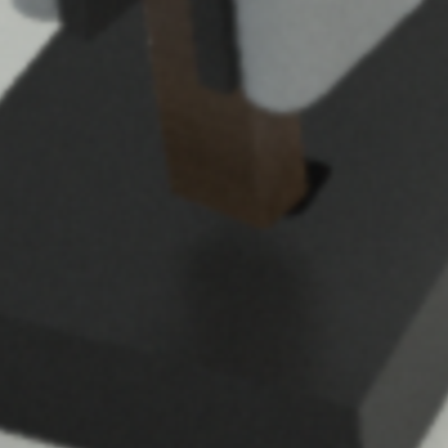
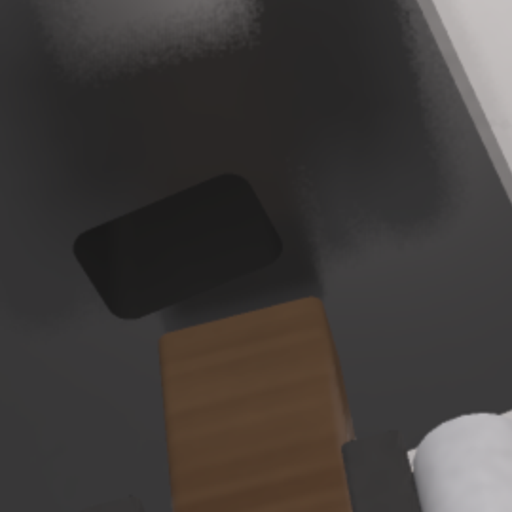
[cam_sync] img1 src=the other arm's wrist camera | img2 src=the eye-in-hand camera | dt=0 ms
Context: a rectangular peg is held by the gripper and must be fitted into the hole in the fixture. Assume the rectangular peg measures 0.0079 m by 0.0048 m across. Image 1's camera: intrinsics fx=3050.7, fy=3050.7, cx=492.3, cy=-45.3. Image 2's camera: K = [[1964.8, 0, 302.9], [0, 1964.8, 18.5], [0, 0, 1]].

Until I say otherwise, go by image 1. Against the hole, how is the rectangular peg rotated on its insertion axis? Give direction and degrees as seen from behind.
Clockwise 10°

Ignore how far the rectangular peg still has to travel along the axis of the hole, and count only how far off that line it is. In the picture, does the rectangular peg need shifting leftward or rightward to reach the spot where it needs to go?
It needs shifting rightward.

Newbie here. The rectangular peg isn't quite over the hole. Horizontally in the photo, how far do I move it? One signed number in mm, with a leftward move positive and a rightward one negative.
-1.3 mm

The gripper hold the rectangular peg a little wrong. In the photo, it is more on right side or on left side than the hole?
Left side

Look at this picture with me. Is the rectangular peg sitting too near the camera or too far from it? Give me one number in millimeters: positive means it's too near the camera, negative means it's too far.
+4.8 mm

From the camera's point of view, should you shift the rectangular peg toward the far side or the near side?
The far side
